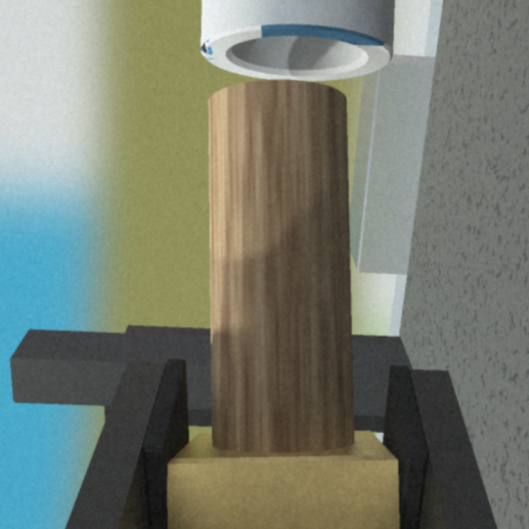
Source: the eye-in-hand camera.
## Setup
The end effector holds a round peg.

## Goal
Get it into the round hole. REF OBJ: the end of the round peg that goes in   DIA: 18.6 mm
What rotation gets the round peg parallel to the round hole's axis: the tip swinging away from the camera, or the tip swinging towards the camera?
towards

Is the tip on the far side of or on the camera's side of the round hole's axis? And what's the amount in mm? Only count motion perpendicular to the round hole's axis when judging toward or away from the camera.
9 mm to the camera's side

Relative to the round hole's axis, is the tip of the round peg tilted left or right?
left

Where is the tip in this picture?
(277, 103)

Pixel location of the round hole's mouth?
(296, 57)

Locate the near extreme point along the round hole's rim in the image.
(298, 37)

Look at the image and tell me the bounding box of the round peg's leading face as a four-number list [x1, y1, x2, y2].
[208, 79, 346, 122]

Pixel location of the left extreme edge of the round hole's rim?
(231, 55)

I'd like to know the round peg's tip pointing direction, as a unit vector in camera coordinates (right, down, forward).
[-0.02, -1.00, 0.06]

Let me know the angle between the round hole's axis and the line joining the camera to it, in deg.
74

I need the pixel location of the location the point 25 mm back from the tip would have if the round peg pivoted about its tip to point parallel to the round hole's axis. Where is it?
(272, 288)

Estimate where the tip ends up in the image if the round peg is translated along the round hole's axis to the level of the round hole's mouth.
(279, 38)
